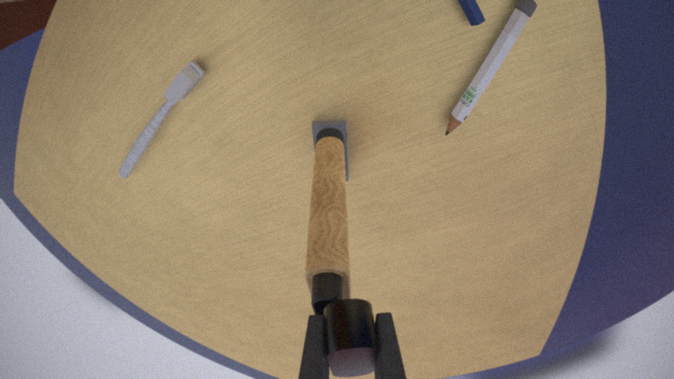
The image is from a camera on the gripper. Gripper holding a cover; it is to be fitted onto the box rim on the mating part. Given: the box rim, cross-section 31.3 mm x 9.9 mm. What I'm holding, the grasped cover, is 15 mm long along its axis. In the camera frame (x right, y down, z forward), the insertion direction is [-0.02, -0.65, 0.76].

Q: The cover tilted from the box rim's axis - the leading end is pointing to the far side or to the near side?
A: far side
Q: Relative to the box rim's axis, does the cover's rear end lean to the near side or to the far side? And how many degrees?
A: near side, 1.7°
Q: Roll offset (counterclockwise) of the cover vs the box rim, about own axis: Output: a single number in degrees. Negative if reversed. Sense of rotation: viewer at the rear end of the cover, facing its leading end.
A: -0.5
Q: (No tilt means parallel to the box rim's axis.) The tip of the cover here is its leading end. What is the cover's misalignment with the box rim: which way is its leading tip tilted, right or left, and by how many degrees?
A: Left, 3.5 degrees
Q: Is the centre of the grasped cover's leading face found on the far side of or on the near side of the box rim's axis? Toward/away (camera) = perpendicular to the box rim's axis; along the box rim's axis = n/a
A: near side
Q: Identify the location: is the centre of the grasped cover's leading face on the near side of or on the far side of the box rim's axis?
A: near side
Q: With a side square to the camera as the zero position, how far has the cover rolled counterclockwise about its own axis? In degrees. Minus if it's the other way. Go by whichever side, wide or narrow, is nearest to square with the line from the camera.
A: -1.4
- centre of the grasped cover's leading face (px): [348, 323]
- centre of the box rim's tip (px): [330, 317]
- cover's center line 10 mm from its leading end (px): [351, 351]
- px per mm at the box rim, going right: 3.0
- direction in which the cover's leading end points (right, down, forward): [-0.08, -0.62, 0.78]
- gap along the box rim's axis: 0.38 cm
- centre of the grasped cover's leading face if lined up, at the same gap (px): [330, 327]
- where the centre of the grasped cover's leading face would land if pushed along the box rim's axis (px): [348, 312]
